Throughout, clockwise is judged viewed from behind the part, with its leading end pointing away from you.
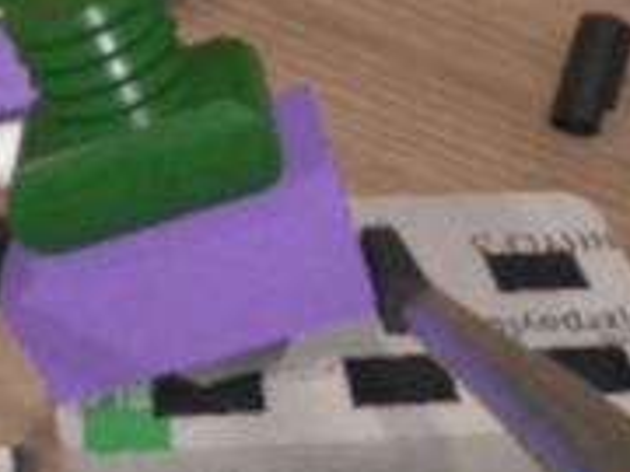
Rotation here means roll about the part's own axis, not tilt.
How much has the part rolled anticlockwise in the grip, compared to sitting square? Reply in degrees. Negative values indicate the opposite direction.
+4.8
